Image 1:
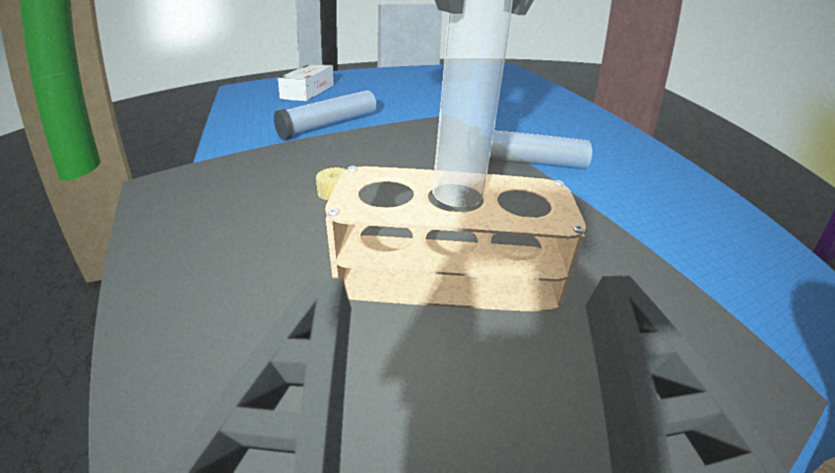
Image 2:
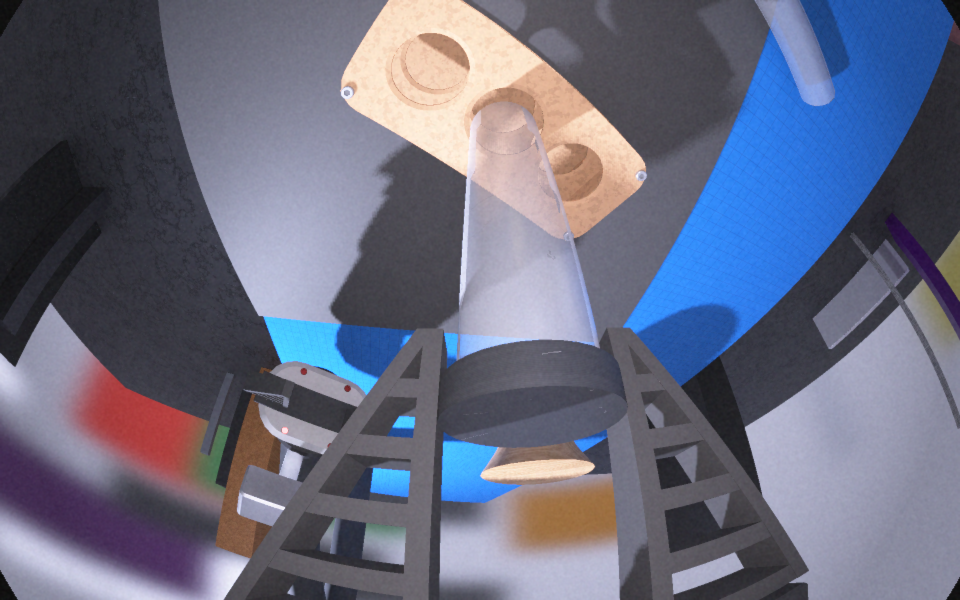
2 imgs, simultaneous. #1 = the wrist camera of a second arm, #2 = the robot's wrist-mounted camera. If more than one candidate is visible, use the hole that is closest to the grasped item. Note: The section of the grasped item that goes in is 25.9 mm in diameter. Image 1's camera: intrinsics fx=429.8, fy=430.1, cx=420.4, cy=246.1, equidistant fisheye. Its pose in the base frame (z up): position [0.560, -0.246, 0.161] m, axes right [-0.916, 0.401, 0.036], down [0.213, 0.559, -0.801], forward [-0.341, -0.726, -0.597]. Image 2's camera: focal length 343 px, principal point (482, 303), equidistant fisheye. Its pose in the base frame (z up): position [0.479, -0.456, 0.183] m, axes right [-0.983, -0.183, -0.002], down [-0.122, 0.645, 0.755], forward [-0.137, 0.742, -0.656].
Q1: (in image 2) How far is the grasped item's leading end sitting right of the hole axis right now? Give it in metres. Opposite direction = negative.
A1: -0.0018
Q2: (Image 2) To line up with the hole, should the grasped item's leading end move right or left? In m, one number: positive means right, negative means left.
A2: 0.0018
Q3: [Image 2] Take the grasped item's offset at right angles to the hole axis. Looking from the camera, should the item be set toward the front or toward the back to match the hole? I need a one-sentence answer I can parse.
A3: It should be set toward the front.
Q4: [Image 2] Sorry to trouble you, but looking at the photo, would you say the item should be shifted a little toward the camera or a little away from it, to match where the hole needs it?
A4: toward
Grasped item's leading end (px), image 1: (457, 194)
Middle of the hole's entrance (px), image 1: (456, 196)
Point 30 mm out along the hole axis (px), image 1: (460, 142)
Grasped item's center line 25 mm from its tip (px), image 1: (463, 150)
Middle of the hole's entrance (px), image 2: (506, 123)
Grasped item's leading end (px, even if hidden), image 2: (503, 131)
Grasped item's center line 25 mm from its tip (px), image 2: (507, 160)
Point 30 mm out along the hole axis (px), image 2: (512, 152)
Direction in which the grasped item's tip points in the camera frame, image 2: [0.00, -0.79, 0.62]
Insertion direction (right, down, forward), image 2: [0.00, -0.75, 0.66]
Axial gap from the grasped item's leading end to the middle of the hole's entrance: 0.0025 m
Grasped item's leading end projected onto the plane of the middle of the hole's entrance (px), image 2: (503, 129)
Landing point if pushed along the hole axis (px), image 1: (457, 198)
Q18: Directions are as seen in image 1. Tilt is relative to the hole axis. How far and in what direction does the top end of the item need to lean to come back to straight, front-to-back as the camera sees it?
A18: 2° away from the camera
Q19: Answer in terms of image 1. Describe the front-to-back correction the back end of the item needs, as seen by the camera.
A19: Leaning away from the camera
